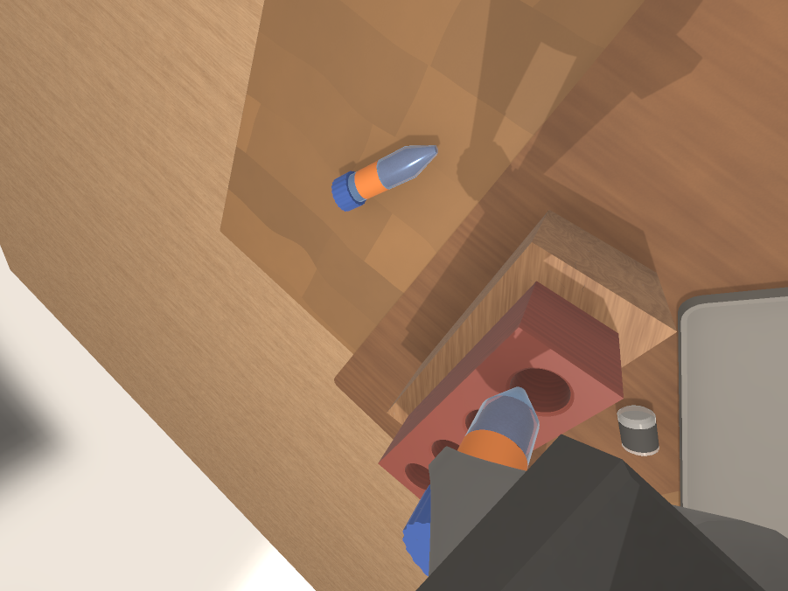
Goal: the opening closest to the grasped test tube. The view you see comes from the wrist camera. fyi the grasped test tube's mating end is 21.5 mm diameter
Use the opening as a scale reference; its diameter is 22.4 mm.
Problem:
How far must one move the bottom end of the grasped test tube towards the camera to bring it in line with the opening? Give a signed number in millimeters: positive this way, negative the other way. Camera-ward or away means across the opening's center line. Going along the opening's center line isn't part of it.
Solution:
2.3
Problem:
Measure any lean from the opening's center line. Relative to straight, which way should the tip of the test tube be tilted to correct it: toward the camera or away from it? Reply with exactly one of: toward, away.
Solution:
toward
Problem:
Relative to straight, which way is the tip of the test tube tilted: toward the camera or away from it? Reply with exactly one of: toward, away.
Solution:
away
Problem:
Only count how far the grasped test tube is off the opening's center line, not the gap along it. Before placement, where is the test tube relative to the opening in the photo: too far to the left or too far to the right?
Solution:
It's too far to the left.
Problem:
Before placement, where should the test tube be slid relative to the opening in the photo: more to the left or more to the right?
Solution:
It should be slid more to the right.
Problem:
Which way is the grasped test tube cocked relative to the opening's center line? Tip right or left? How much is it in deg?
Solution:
right, 3°
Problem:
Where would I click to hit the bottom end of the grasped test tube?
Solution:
(519, 392)
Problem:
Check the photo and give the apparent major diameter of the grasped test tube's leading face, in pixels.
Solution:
14 px
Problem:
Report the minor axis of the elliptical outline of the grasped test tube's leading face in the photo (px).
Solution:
10 px
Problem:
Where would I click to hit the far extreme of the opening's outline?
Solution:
(532, 412)
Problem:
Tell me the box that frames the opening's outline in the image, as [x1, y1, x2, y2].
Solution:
[509, 370, 570, 414]
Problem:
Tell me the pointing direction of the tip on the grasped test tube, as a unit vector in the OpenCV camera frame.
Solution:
[0.58, -0.42, 0.69]
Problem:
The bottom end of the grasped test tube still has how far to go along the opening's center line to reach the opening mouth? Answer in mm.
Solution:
0.3 mm
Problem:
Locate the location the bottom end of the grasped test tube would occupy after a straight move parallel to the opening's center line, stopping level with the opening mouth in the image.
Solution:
(519, 391)
